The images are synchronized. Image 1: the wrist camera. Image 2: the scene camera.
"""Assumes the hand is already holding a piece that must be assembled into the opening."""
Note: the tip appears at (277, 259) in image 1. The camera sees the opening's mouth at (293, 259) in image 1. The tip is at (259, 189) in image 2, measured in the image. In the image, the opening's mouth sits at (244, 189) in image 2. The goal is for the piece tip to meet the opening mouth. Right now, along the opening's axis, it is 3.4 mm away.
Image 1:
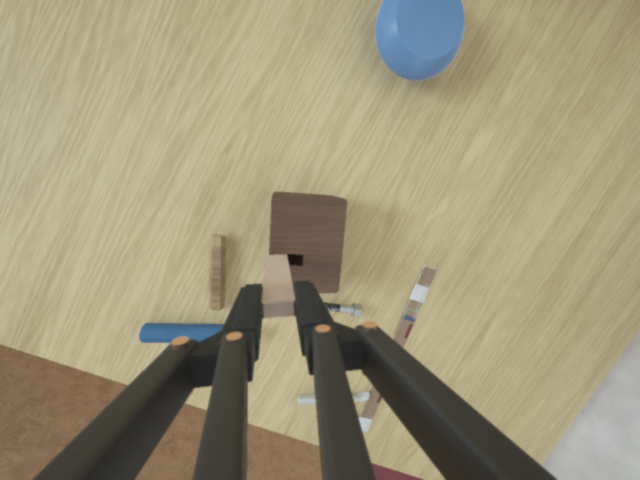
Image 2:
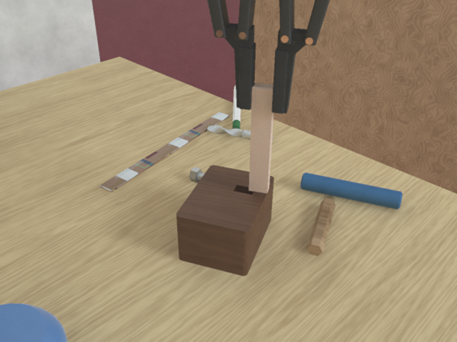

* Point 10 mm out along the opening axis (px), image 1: (293, 263)
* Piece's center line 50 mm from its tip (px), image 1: (277, 281)
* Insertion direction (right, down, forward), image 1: [-0.16, -0.20, 0.97]
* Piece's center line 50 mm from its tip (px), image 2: (261, 133)
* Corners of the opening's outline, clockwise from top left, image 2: (236, 184), (255, 188), (252, 194), (233, 190)
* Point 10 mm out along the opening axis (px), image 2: (244, 179)
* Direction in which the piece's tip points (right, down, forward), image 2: [0.00, 0.83, 0.56]
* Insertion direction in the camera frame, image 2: [-0.01, 0.84, 0.54]
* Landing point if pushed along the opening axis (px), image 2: (258, 193)
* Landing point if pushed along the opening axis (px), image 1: (276, 258)

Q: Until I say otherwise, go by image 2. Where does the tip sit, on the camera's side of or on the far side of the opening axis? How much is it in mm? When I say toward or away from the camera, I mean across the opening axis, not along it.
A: Camera's side, 3.9 mm

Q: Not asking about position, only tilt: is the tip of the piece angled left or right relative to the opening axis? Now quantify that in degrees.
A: 0°

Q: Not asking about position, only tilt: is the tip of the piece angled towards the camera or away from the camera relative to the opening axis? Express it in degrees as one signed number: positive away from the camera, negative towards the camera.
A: 1

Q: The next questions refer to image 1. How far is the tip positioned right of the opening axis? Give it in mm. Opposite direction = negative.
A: -11.7

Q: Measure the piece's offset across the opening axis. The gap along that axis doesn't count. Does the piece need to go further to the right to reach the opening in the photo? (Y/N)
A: Y
